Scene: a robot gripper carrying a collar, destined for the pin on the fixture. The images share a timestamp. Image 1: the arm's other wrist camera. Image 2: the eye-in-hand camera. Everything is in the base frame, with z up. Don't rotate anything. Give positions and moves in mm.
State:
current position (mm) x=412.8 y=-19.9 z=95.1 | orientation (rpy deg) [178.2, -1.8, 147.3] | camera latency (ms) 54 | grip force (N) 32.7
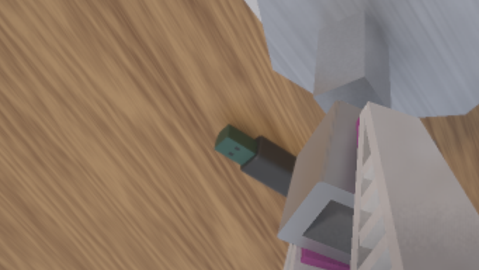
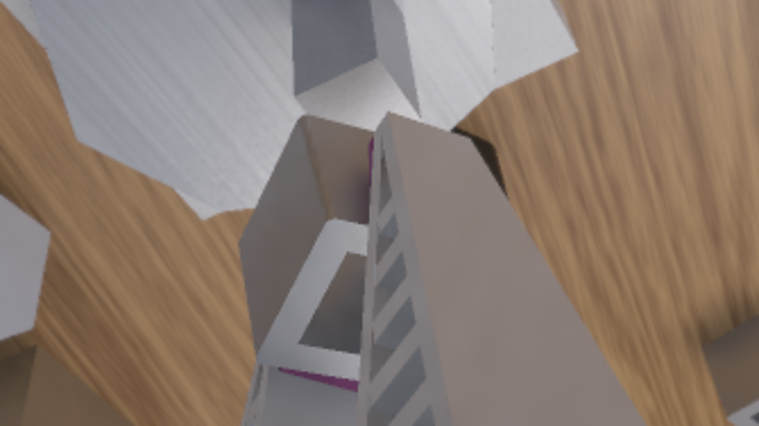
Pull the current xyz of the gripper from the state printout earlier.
x=412.8 y=-19.9 z=95.1
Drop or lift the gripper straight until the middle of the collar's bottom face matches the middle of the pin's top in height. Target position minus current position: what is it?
x=0.0 y=0.0 z=-15.5
